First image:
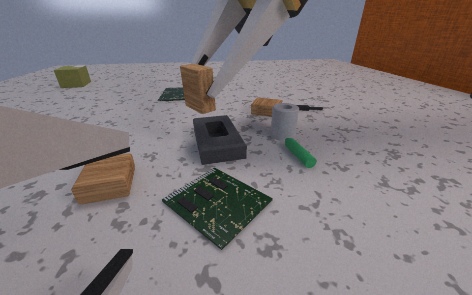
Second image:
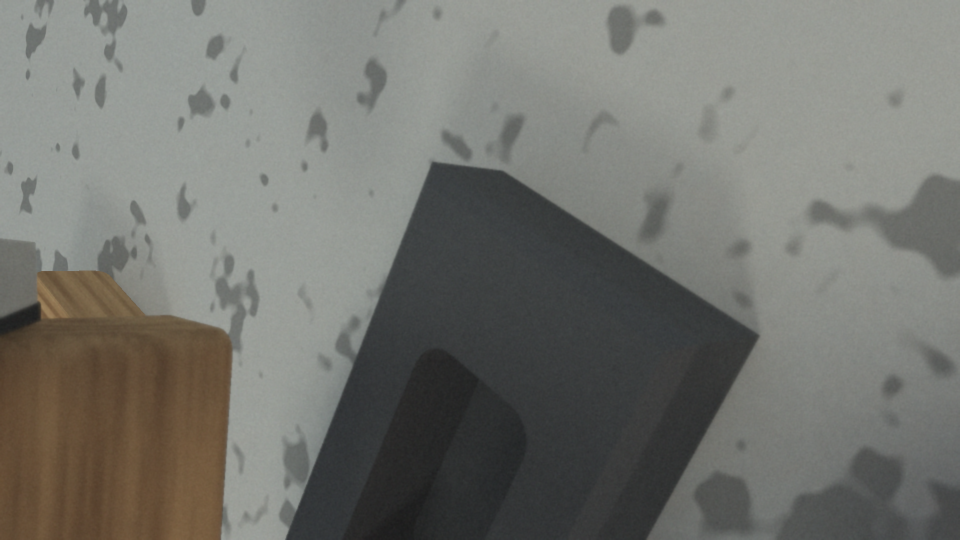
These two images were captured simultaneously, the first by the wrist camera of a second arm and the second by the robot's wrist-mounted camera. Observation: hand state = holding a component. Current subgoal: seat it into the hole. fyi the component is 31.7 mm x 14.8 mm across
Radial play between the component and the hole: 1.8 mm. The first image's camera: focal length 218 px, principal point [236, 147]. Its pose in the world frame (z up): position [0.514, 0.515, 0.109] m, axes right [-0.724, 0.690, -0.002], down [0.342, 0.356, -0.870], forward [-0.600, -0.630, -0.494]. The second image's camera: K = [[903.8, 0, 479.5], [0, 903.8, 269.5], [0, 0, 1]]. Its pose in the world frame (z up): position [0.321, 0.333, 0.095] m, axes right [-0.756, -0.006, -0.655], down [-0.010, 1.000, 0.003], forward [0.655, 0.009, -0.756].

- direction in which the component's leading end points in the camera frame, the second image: [0.67, 0.01, 0.74]
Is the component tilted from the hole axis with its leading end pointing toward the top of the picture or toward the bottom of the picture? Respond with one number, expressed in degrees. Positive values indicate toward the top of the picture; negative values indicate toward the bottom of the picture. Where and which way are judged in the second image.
-1
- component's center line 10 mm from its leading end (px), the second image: [93, 486]
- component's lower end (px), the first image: [200, 107]
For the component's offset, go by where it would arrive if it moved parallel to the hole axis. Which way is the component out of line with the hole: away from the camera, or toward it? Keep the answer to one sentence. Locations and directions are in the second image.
It is out of line away from the camera.
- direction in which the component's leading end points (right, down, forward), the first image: [0.03, 0.87, 0.50]
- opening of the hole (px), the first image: [216, 128]
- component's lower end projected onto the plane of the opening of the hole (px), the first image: [202, 130]
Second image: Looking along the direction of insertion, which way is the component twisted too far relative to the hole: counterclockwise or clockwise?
counterclockwise
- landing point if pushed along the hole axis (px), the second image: [351, 439]
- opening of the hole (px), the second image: [423, 505]
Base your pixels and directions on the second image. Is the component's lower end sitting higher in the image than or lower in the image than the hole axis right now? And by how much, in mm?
9.6 mm higher
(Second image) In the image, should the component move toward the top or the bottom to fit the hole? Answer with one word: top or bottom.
bottom
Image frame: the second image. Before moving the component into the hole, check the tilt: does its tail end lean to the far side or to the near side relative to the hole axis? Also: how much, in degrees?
1° to the far side
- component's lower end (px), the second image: [187, 470]
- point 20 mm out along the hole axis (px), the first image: [215, 108]
